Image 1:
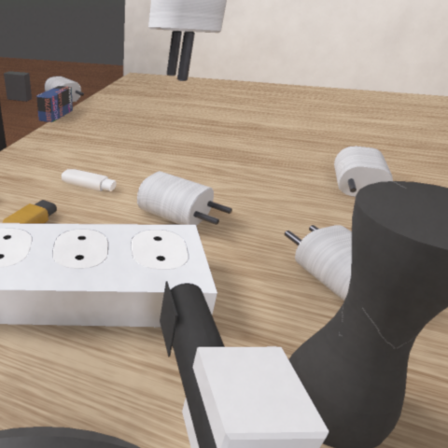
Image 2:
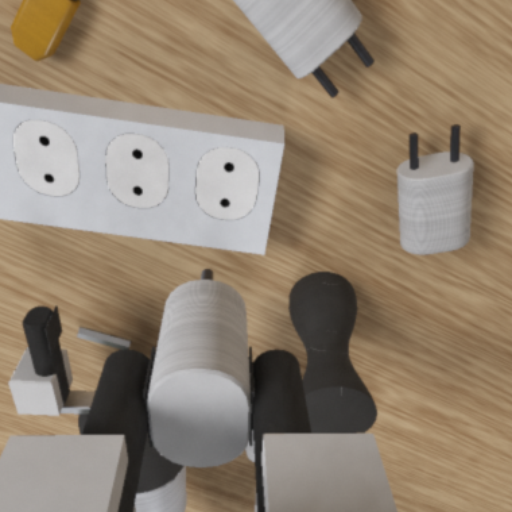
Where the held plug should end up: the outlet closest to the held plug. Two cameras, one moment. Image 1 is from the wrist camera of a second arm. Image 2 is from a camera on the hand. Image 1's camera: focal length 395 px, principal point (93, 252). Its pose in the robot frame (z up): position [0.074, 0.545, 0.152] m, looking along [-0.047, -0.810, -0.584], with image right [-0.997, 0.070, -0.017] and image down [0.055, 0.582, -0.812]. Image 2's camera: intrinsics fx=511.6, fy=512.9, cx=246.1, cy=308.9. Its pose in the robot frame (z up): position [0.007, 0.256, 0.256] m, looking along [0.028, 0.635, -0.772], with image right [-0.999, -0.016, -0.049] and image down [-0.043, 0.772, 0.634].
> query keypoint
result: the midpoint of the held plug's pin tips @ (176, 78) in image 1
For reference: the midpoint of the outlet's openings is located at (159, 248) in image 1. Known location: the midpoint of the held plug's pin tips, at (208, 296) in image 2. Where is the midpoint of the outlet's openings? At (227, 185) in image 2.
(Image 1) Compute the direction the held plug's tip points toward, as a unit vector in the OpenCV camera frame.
[-0.05, 0.87, 0.49]
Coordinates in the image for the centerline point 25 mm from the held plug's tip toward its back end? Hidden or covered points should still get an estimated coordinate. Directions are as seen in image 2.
(205, 338)
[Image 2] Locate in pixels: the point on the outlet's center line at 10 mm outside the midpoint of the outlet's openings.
(225, 195)
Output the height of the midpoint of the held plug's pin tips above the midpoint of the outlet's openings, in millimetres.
89
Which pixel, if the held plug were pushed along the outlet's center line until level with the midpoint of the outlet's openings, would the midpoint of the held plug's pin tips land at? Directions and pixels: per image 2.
(227, 185)
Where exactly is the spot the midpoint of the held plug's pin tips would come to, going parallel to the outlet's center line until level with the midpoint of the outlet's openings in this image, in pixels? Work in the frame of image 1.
(159, 247)
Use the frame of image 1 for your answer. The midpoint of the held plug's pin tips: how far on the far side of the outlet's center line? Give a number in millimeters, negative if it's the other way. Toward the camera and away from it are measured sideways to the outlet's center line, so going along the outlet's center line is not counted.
0
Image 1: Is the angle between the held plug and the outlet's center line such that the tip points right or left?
Left
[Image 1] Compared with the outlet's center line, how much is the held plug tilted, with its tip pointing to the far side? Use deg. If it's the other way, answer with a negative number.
-7
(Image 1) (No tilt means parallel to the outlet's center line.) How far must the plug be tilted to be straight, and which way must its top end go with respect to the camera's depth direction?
7 degrees, top end toward the camera
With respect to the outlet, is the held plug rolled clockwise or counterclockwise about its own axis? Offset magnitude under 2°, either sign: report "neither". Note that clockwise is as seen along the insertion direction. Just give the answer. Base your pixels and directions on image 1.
Counterclockwise
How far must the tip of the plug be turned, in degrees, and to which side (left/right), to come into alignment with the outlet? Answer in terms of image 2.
3 degrees, right
